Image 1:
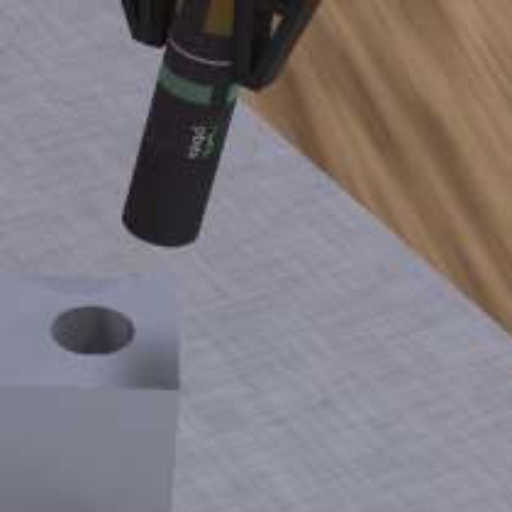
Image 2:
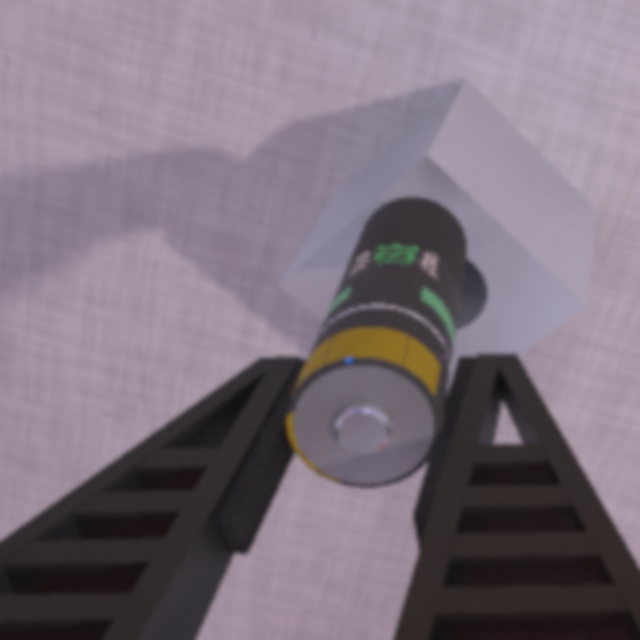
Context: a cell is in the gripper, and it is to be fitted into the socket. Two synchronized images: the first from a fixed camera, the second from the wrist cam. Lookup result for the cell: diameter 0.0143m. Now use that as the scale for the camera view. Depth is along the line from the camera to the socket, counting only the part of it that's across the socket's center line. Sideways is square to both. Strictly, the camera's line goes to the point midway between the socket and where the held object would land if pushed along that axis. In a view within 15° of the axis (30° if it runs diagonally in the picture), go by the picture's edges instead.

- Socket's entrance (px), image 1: [92, 330]
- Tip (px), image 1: [159, 226]
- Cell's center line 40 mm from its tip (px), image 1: [213, 30]
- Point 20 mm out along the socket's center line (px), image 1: [96, 238]
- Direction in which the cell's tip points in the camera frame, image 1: [-0.15, 0.74, 0.65]
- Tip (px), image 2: [414, 244]
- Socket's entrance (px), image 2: [438, 290]
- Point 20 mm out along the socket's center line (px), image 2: [412, 361]
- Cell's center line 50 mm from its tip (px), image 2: [364, 426]
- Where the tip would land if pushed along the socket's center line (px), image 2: [435, 198]
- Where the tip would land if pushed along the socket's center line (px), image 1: [155, 295]
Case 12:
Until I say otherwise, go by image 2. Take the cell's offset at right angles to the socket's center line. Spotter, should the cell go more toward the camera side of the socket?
No
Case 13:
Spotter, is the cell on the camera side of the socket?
Yes
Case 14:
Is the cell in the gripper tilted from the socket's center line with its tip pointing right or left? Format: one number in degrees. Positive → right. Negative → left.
-3
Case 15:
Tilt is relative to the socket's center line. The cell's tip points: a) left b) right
a
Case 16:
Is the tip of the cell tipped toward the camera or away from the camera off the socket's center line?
Away
